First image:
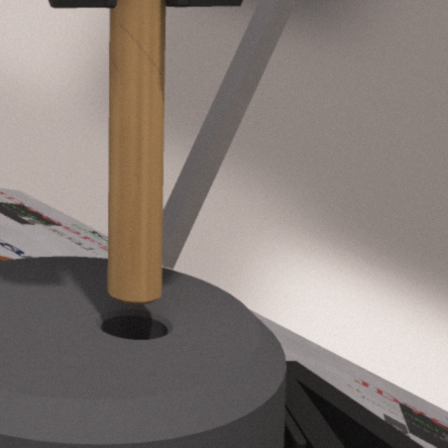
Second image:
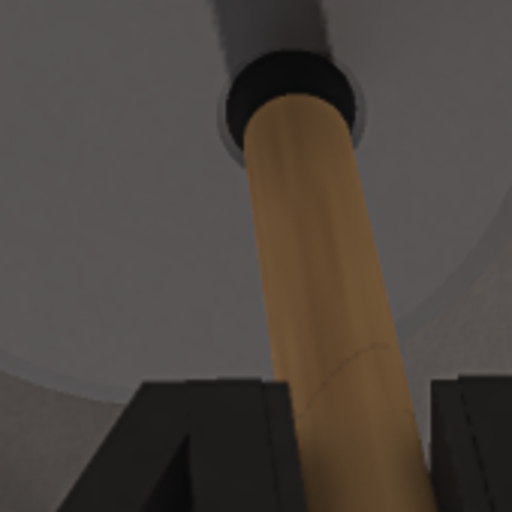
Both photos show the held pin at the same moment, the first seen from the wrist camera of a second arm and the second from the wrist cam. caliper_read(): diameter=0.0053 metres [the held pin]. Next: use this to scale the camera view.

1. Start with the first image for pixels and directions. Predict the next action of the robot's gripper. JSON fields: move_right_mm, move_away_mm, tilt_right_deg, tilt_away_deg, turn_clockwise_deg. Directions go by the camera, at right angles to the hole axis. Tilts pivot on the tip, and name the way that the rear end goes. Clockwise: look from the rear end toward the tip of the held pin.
{"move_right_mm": 0.0, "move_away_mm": 0.0, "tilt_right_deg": 0, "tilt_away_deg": 0, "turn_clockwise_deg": 0}
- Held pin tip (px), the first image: [134, 295]
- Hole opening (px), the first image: [134, 323]
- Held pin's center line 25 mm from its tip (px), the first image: [137, 46]
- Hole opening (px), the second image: [291, 114]
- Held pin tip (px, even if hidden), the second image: [296, 140]
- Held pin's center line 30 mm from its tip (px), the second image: [362, 500]
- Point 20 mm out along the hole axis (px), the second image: [329, 320]
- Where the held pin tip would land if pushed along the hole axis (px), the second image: [291, 114]
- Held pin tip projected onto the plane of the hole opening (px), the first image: [134, 323]
